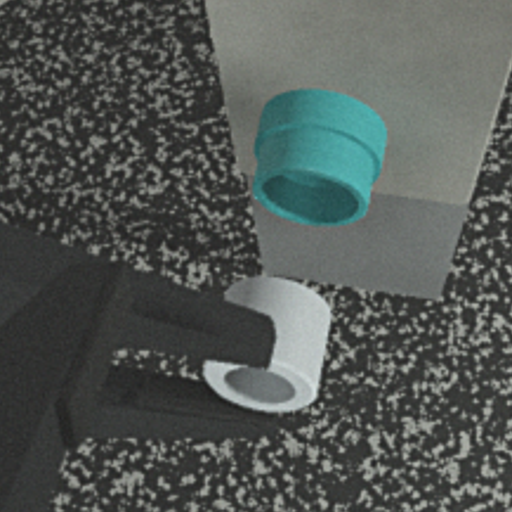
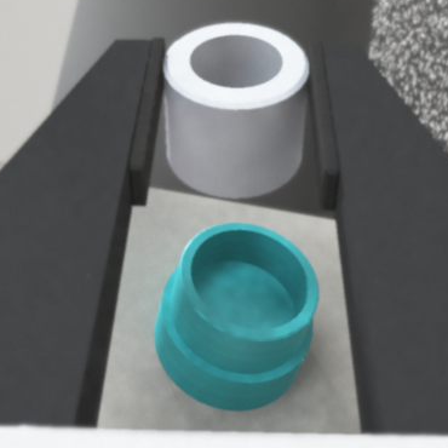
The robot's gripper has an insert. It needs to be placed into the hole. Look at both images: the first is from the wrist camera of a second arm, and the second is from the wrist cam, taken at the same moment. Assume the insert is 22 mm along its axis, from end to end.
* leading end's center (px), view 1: (278, 308)
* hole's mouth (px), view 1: (309, 199)
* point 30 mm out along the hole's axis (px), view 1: (290, 299)
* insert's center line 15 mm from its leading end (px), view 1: (265, 360)
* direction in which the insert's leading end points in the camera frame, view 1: [0.16, -0.80, 0.57]
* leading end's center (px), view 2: (234, 149)
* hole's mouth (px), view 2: (250, 276)
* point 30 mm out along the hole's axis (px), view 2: (282, 182)
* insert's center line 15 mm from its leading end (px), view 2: (235, 89)
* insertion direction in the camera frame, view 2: [-0.21, 0.81, 0.54]
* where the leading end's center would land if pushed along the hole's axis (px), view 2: (199, 271)
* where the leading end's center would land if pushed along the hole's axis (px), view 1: (304, 177)
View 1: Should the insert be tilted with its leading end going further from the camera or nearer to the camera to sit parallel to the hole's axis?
nearer
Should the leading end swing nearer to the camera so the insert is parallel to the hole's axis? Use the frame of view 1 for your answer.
yes
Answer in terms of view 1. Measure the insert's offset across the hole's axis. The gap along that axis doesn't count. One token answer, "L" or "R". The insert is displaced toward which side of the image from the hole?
L
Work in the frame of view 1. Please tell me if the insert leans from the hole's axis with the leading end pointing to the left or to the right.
right
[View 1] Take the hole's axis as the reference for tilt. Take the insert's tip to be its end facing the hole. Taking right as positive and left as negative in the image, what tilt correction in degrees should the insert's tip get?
-1.6°
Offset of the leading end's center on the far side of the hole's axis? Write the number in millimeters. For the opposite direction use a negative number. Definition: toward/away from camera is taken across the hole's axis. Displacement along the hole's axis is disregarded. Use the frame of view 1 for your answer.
-11.6
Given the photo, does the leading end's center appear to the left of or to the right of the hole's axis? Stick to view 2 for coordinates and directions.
left
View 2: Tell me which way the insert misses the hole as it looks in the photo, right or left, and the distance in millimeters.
Left, 11.3 millimeters
